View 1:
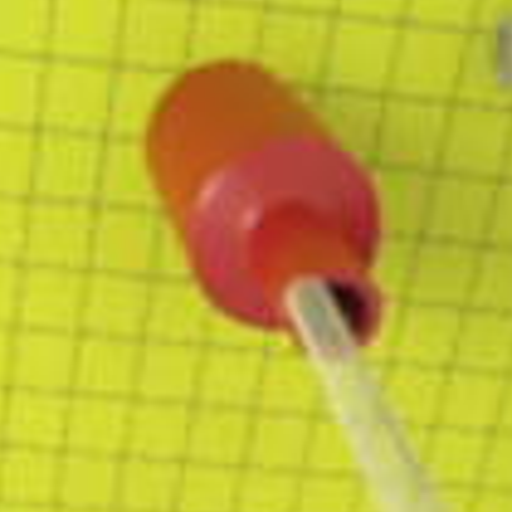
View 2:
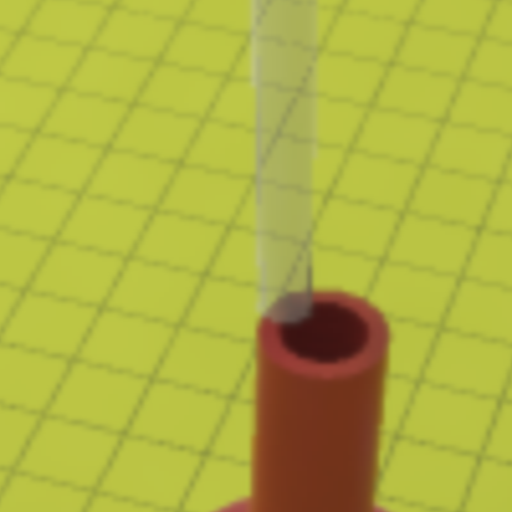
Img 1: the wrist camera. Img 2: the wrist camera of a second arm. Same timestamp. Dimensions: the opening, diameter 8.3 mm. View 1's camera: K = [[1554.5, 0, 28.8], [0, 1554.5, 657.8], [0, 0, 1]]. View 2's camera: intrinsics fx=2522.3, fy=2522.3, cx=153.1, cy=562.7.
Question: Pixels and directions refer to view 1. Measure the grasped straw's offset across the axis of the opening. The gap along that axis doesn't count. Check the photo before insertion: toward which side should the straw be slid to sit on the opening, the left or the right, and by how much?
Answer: The right, 4.0 mm

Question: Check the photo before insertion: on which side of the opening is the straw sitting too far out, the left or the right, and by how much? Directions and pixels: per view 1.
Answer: The left, 4.0 mm

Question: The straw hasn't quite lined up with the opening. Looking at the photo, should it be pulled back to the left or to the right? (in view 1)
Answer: It should be pulled back to the right.

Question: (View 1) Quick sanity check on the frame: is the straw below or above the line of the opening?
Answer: Above

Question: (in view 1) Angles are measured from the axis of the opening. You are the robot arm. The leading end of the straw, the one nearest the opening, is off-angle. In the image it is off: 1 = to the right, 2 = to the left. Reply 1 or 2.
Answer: 1

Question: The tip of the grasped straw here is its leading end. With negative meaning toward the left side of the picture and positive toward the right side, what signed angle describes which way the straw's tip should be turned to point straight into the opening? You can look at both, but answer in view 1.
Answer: -3°

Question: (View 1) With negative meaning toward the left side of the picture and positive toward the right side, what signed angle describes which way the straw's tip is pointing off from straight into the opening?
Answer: +3°
